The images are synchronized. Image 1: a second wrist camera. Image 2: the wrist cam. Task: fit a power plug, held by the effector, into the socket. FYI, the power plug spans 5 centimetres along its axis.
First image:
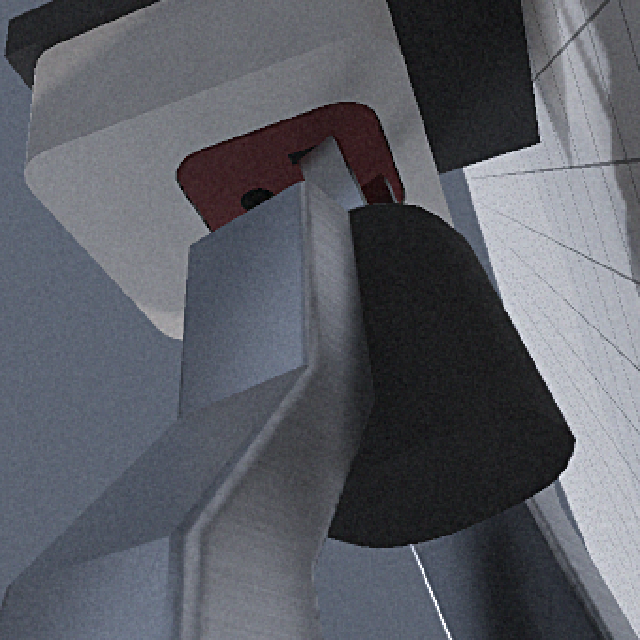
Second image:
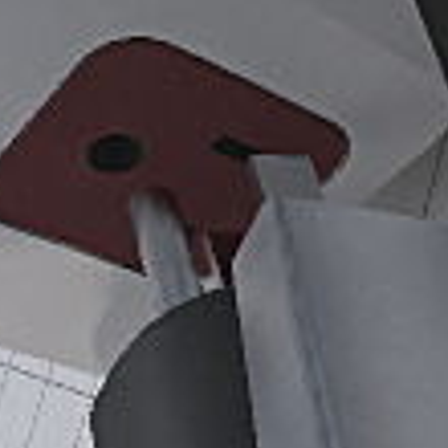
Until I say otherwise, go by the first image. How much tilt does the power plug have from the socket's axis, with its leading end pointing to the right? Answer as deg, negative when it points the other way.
-8.8
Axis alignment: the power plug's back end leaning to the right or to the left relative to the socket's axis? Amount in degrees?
8.8° right
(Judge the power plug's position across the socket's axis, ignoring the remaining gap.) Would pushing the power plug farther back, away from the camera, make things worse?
No
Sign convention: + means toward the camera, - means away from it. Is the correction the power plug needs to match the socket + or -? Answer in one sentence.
The correction is -.
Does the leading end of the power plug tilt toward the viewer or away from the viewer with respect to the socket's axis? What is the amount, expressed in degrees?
1.2° away
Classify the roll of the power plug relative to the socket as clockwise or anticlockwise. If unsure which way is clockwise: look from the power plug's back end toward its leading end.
anticlockwise
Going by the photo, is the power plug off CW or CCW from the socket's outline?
It's off 19.6° CCW.
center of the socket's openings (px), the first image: (293, 189)
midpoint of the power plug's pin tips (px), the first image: (315, 188)
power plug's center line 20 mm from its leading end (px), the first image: (357, 291)
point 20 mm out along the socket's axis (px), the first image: (310, 294)
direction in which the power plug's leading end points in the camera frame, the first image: [-0.19, -0.76, 0.62]
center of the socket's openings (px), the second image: (164, 174)
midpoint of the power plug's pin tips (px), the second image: (206, 197)
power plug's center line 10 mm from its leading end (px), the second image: (232, 282)
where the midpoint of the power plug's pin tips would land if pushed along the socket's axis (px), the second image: (202, 176)
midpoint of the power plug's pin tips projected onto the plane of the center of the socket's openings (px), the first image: (312, 175)
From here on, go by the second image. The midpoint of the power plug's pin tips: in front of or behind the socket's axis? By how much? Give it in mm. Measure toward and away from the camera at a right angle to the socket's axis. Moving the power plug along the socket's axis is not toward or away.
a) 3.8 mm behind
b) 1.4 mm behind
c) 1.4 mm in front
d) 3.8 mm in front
b
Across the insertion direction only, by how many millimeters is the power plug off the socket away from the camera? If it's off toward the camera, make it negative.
+1.4 mm
